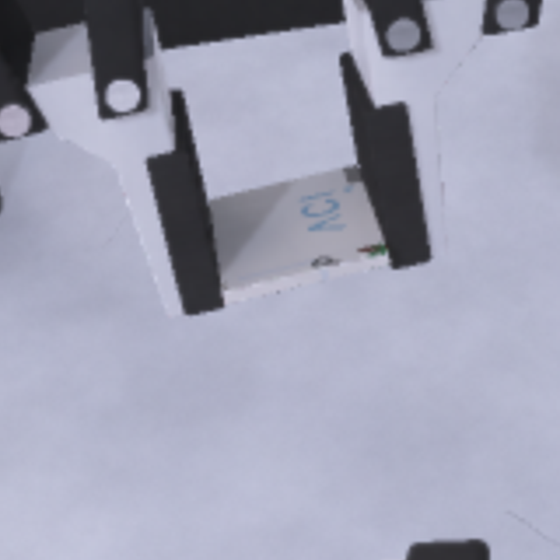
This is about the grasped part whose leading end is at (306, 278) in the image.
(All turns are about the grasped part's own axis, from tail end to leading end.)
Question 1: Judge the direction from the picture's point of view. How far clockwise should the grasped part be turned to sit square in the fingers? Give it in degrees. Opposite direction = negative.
1.1

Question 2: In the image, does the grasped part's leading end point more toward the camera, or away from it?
toward

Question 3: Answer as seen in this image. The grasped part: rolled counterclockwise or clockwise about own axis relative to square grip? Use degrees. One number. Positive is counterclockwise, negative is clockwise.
1.1

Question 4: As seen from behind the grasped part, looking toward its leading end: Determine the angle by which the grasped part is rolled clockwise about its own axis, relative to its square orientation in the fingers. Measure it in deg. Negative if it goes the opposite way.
1.1

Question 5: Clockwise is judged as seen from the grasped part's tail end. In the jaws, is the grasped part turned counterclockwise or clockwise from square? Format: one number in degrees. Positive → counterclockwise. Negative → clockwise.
-1.1
